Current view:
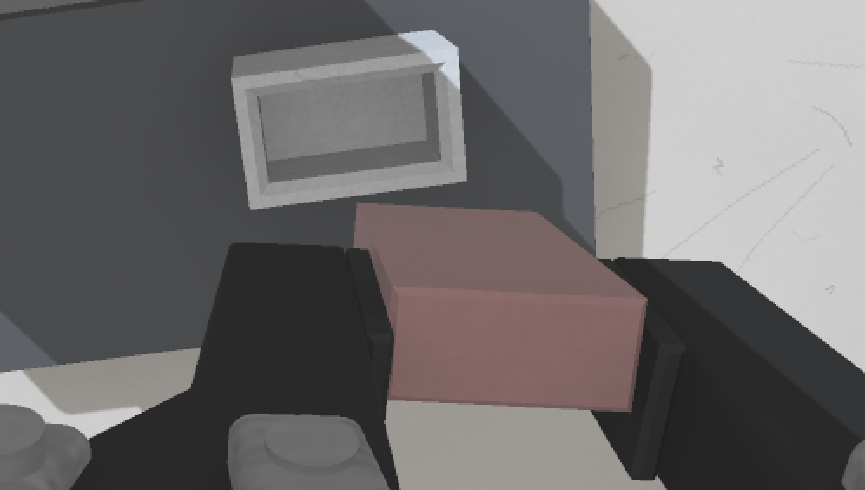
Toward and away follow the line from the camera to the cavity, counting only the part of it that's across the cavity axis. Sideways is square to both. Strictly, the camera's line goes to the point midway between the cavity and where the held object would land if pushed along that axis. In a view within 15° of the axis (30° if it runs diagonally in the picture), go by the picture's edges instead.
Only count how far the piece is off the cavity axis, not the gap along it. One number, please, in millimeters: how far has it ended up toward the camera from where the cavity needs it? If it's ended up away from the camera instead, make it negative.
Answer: -12.0 mm

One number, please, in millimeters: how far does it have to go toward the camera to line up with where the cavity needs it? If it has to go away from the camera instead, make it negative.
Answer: +12.0 mm

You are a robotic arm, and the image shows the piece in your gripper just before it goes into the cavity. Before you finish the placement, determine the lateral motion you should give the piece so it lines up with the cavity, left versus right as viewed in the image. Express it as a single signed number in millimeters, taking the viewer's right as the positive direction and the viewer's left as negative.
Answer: -3.1 mm

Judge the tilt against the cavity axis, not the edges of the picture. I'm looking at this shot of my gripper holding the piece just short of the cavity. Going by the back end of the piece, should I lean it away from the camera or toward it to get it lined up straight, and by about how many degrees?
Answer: Away from the camera, 5.6°

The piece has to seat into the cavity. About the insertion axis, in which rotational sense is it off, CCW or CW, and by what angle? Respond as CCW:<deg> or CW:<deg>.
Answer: CW:10.4

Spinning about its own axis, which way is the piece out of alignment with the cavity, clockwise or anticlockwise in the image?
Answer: It's out clockwise.

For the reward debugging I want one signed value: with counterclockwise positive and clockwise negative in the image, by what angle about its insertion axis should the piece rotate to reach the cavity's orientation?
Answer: 10.4°
